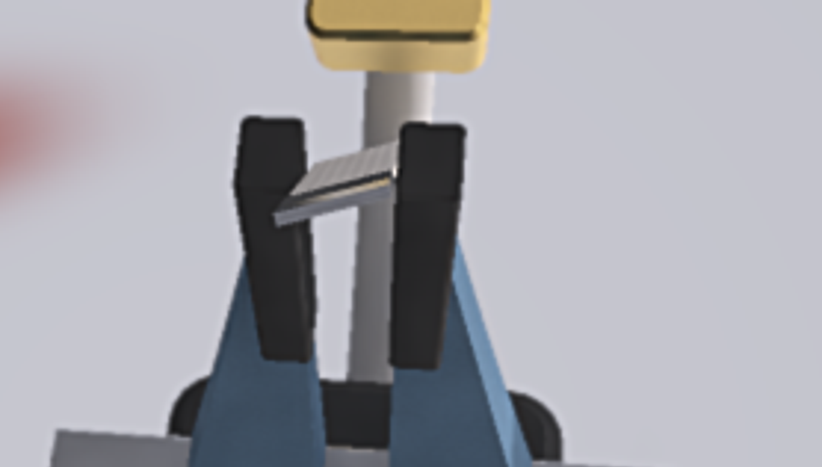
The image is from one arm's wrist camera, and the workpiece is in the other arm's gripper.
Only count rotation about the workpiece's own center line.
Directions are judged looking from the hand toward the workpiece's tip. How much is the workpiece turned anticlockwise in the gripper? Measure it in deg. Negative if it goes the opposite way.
-17

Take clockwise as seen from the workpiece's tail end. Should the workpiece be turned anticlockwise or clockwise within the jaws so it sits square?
Anticlockwise

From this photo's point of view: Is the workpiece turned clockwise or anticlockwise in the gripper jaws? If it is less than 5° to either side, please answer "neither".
Anticlockwise
